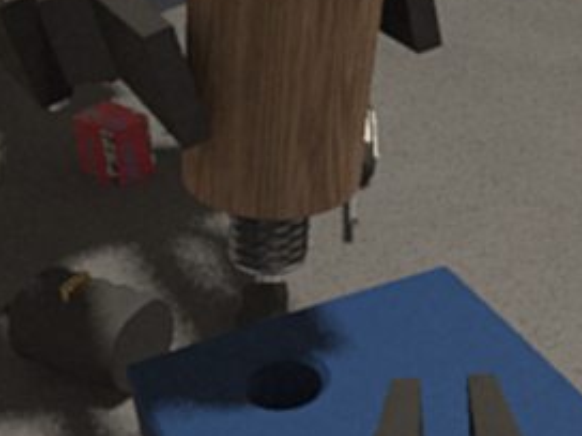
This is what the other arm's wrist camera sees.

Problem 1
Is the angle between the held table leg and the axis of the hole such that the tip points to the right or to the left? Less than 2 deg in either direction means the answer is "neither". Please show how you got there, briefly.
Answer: Tip at [267, 255]
50 mm back along its center line: [283, 8]
If it were straight, that would be at [249, 7]
The difference has a component of 33.6 px to the right
At about 5.99 px/mm, that's 33.6 / 5.99 = 5.6 mm
Its back end leans asin(5.6 / 50) = 6° that way, so its tip points to the left
Final answer: left
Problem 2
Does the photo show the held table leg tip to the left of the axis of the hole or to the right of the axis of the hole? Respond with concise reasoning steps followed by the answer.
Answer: Tip at [267, 255], hole at [282, 378]
Gap along the axis ≈ 26.5 mm
Pushed straight in, it lands at [277, 360]
Its miss has a component of 3.7 px to the left
Scale that way ≈ 4.75 px/mm
Offset = 3.7 / 4.75 = 0.8 mm
Final answer: left
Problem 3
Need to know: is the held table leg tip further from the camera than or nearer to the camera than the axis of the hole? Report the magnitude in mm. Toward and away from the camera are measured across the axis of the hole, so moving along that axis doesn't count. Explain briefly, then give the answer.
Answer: Tip at [267, 255], hole at [282, 378]
Gap along the axis ≈ 26.5 mm
Pushed straight in, it lands at [277, 360]
Its miss has a component of 18.6 px further from the camera
Scale that way ≈ 3.0 px/mm
Offset = 18.6 / 3.0 = 6.2 mm
Final answer: 6.2 mm further
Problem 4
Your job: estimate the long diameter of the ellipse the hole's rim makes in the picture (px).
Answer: 79
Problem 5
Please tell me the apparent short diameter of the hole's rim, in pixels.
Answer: 50
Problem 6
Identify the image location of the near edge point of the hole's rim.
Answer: [285, 405]
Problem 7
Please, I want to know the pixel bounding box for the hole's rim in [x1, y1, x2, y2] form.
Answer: [243, 354, 322, 405]
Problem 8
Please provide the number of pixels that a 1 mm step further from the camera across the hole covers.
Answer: 3.1
